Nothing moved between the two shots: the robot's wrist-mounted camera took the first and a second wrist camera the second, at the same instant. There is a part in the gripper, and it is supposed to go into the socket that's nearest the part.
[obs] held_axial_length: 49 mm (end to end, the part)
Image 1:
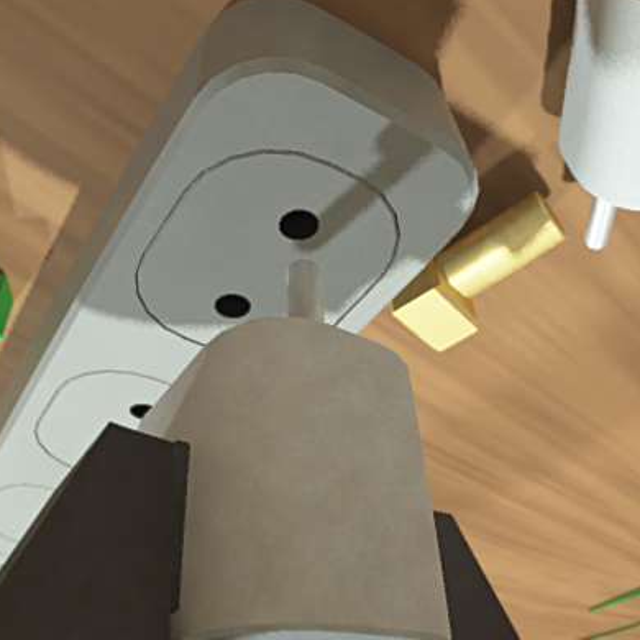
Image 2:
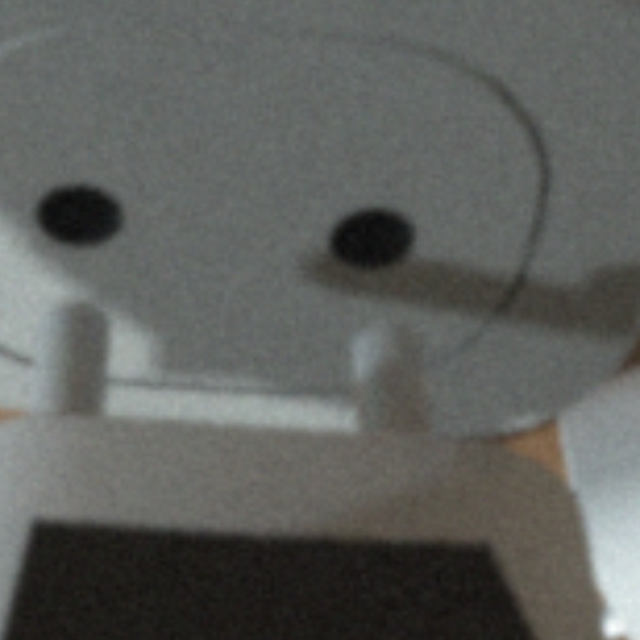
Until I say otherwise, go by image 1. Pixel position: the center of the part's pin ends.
[265, 312]
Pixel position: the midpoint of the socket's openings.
[264, 268]
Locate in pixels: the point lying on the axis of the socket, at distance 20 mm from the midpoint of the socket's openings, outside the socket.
[265, 377]
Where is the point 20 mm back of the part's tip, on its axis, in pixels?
[266, 436]
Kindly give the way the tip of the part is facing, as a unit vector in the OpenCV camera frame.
[0.00, -0.59, 0.81]
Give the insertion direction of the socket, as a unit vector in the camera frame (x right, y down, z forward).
[0.00, -0.59, 0.81]
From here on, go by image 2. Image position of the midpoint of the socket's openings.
[227, 228]
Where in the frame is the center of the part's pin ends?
[232, 331]
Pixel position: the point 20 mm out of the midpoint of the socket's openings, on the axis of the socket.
[230, 479]
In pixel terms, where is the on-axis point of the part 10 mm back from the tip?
[234, 463]
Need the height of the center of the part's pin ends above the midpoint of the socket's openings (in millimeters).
8.9
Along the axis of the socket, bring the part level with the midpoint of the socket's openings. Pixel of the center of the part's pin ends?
[230, 228]
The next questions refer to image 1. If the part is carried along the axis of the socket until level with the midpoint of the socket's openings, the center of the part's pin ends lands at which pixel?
[264, 267]
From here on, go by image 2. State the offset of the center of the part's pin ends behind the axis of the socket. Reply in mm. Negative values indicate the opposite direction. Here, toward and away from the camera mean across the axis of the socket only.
0.0
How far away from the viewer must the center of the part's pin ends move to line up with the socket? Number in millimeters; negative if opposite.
0.0
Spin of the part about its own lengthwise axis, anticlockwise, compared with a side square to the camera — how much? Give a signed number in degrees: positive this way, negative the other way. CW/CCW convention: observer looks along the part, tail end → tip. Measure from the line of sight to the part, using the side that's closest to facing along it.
-8
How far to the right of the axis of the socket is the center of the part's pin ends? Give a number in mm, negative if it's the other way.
0.2
